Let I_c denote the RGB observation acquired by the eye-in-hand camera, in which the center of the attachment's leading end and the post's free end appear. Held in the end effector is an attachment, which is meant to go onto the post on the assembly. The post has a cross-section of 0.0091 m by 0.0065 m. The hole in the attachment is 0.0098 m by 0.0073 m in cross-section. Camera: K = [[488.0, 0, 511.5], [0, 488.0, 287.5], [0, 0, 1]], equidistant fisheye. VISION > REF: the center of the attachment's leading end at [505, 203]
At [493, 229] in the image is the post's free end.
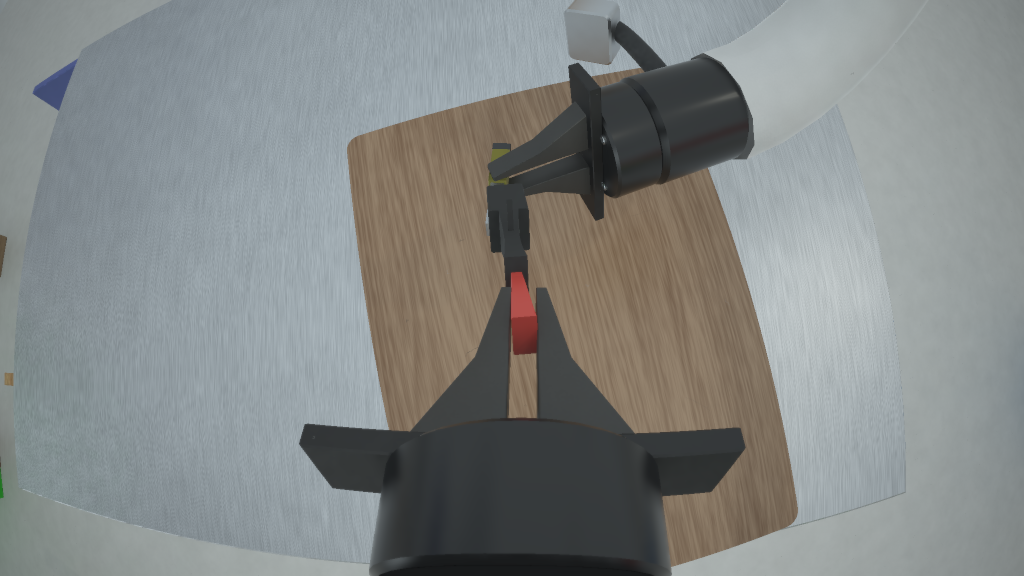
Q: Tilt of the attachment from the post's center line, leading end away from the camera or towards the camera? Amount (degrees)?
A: Away, 24°

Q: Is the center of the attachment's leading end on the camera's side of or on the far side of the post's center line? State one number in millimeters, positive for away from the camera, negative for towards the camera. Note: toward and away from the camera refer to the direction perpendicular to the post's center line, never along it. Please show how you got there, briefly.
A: Leading end at [505, 203], post at [493, 229]
Gap along the axis ≈ 10.1 mm
Pushed straight on, it lands at [507, 185]
Its miss has a component of 45.0 px towards the camera
Scale that way ≈ 1.5 px/mm
Offset = 45.0 / 1.5 = 30.0 mm
=> -30.0

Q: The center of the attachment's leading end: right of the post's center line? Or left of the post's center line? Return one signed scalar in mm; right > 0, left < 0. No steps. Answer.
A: 4.2

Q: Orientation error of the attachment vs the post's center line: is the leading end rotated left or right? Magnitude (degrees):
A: Left, 5°

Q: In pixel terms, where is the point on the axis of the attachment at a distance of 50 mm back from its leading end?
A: [514, 267]

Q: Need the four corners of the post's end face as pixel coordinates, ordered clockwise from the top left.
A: [485, 223], [499, 223], [500, 236], [486, 235]

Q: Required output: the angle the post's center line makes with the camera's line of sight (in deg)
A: 51°

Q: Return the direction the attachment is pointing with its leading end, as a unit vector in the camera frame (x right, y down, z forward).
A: [-0.07, -0.55, 0.83]

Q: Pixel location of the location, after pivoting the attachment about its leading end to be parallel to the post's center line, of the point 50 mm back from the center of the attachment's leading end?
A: [495, 310]
